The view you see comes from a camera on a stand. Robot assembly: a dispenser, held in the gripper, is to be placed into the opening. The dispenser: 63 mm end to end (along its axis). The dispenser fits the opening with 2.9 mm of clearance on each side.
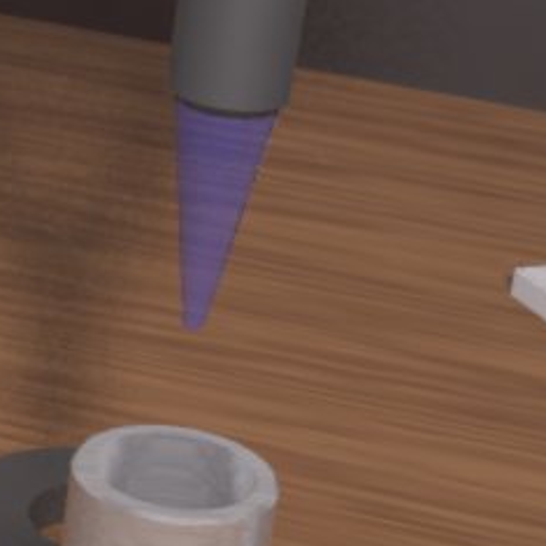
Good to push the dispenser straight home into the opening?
Yes. It's lined up and straight, so guide it straight in.
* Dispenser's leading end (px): (192, 325)
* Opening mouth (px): (175, 470)
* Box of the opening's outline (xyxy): [94, 432, 257, 510]
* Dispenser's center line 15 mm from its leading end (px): (217, 161)
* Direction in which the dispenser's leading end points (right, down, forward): [-0.10, 0.91, 0.40]
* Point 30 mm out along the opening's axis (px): (222, 147)
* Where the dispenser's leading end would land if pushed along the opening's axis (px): (172, 466)
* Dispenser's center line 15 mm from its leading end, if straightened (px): (216, 160)
